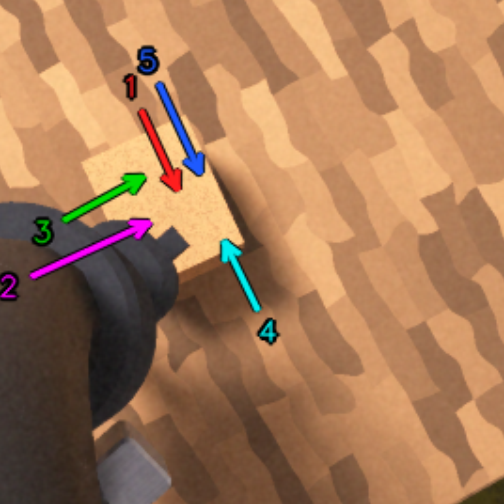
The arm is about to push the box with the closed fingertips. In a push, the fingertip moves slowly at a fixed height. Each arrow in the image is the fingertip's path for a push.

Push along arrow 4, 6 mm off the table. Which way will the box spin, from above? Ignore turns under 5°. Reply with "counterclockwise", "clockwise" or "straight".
counterclockwise

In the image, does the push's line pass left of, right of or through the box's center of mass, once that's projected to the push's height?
Right of it

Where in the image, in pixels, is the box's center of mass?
(167, 212)

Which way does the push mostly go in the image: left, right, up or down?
up

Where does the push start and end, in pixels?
From (257, 308) to (225, 242)
